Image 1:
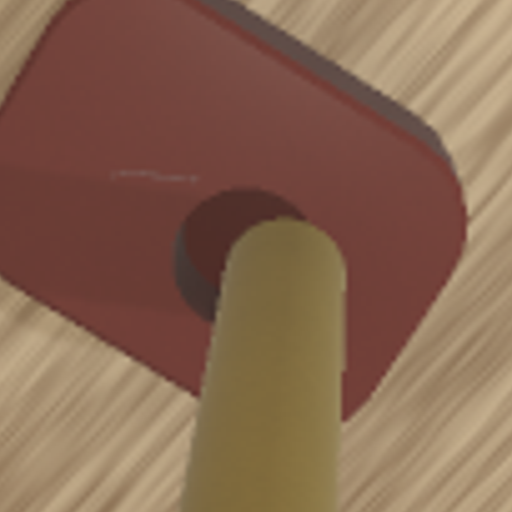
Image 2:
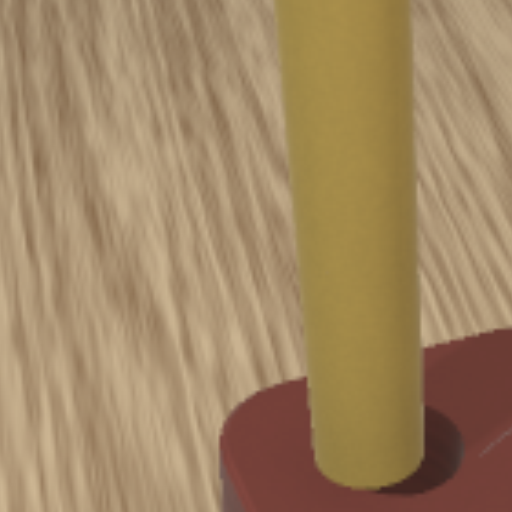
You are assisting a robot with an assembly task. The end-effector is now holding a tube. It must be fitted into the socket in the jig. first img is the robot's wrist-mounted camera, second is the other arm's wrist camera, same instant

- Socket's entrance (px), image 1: (245, 261)
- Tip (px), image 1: (285, 276)
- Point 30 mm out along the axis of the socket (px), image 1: (232, 334)
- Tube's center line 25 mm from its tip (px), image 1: (274, 369)
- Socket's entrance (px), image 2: (398, 446)
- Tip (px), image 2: (369, 450)
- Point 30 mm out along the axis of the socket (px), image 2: (413, 229)
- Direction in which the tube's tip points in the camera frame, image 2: [-0.03, 0.80, 0.60]
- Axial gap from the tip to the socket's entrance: 1.9 mm
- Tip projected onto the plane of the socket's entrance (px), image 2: (368, 462)
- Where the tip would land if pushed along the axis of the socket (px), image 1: (285, 272)
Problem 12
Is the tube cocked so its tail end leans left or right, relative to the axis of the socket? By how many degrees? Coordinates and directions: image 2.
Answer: 5° left
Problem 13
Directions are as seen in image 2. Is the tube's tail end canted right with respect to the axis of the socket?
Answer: No
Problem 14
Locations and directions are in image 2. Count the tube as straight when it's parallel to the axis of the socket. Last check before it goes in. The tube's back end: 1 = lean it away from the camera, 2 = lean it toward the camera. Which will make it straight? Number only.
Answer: 2
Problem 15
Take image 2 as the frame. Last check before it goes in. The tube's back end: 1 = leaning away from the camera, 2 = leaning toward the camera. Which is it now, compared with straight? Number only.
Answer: 1
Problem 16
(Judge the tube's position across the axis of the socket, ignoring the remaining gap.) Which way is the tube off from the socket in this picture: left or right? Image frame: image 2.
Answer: left
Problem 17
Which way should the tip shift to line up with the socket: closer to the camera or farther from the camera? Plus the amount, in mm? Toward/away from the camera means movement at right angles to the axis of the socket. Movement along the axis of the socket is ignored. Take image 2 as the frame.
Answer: 2.7 mm farther
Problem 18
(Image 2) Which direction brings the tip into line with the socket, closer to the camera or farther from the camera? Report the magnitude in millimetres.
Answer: 2.7 mm farther
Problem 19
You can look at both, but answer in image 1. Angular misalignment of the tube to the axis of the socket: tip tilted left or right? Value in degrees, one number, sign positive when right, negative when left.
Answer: 1
